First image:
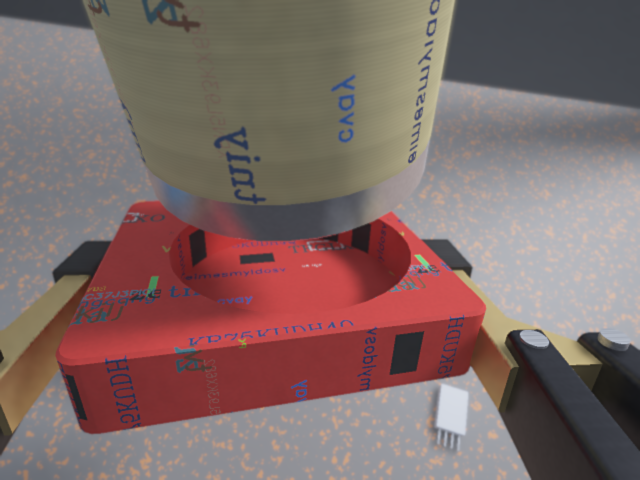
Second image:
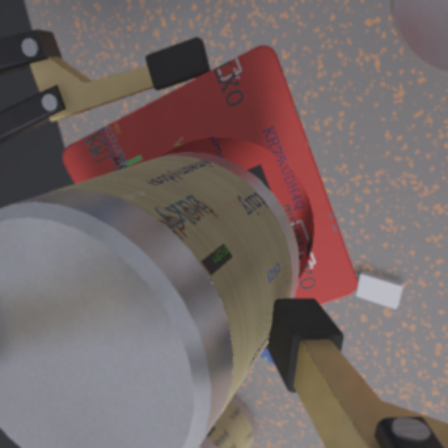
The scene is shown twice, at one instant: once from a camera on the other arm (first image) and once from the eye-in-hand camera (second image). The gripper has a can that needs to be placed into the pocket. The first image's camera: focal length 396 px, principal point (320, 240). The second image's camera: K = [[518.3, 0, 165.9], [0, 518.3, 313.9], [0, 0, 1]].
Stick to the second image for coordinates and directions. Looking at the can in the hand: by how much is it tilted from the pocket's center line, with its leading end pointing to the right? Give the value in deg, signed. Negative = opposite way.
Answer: 15
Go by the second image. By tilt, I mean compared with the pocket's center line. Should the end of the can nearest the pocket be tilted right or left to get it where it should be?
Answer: left
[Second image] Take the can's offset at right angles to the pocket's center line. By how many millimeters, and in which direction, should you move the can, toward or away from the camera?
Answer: 1 mm toward the camera
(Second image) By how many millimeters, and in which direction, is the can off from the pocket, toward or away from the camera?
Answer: 1 mm away from the camera
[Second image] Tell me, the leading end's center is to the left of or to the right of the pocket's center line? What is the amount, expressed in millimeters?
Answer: left, 3 mm
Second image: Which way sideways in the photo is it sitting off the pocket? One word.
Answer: left
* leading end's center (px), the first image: (289, 160)
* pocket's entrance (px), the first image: (292, 242)
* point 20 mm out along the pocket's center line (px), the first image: (293, 162)
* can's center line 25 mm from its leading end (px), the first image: (278, 33)
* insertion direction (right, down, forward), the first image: [-0.04, 0.89, 0.45]
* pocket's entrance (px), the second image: (217, 235)
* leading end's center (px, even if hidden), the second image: (197, 258)
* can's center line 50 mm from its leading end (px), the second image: (94, 336)
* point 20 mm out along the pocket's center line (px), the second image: (210, 257)
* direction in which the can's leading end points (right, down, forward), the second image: [0.45, -0.39, 0.81]
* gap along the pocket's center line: 21 mm
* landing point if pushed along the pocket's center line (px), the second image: (206, 235)
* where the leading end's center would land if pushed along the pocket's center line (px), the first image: (289, 248)
